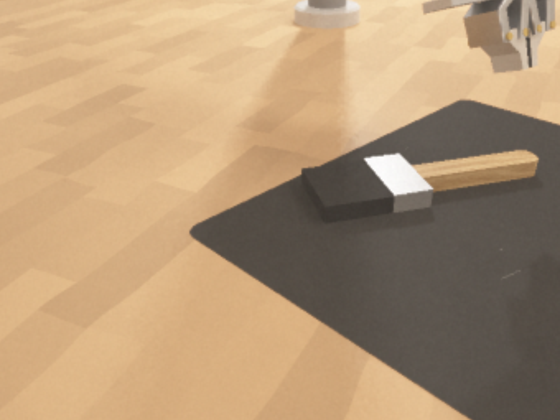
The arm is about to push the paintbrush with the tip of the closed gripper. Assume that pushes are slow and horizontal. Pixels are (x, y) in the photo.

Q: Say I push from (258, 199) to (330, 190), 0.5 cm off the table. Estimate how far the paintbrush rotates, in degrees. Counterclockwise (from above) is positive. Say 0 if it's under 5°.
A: 0
